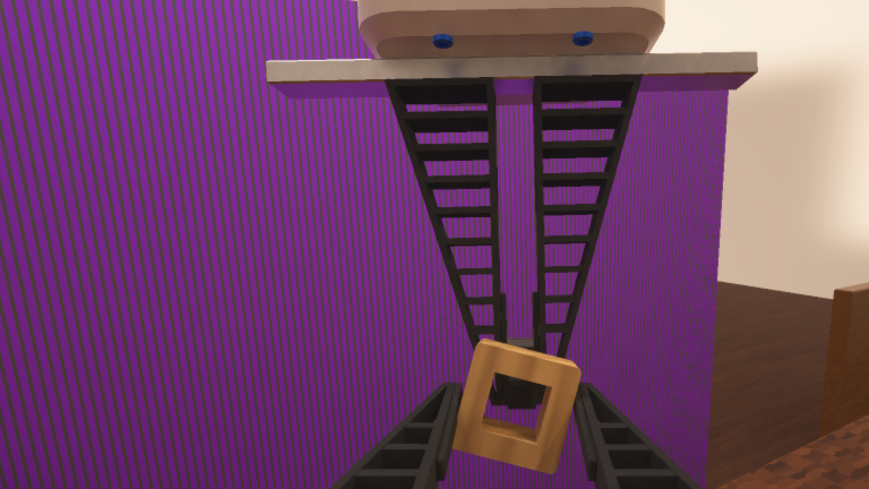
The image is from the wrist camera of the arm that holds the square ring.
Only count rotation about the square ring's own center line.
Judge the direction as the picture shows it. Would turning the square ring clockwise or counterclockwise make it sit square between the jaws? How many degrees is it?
Counterclockwise, 14°
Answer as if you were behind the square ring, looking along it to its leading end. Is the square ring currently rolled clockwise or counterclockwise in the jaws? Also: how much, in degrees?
Clockwise, 14°
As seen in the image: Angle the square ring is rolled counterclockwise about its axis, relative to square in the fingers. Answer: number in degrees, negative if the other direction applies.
-14
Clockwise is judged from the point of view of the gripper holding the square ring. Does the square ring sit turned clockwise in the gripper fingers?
Yes
